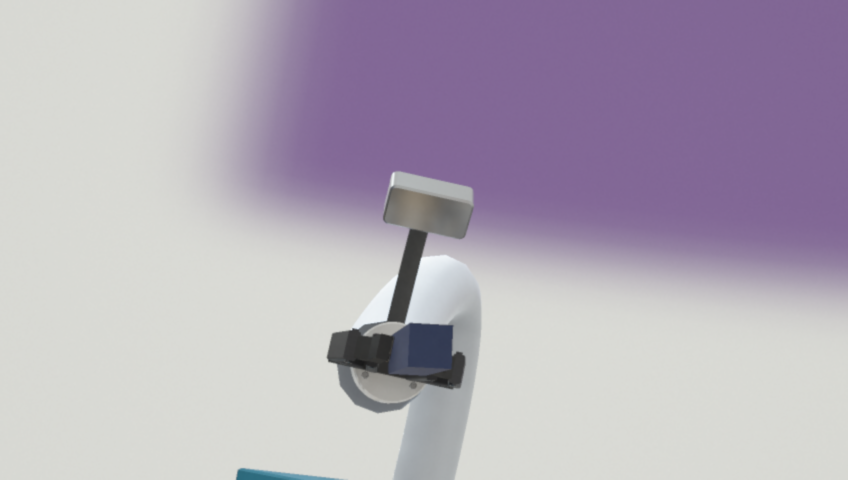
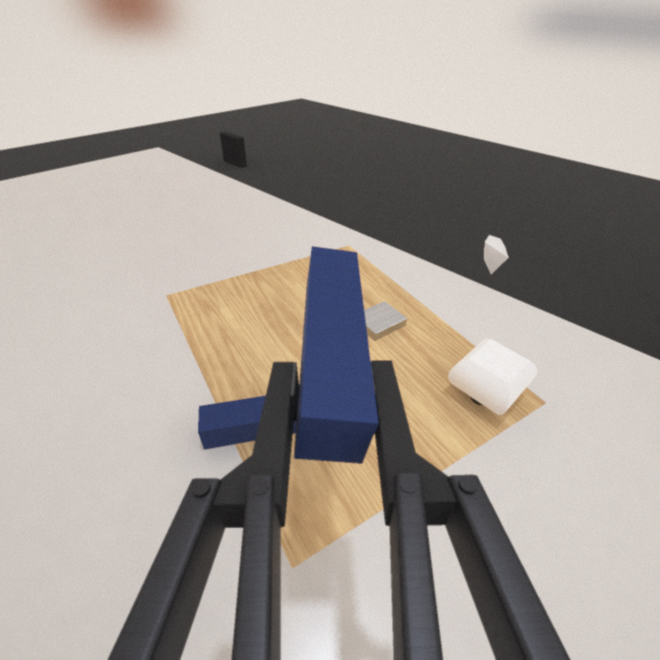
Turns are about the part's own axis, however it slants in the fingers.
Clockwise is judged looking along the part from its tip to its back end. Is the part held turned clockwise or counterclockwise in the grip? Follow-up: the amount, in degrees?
counterclockwise, 9°
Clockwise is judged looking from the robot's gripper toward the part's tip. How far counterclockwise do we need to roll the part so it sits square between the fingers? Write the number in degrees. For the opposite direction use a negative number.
9
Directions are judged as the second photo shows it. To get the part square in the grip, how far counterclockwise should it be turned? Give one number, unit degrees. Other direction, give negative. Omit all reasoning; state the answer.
9
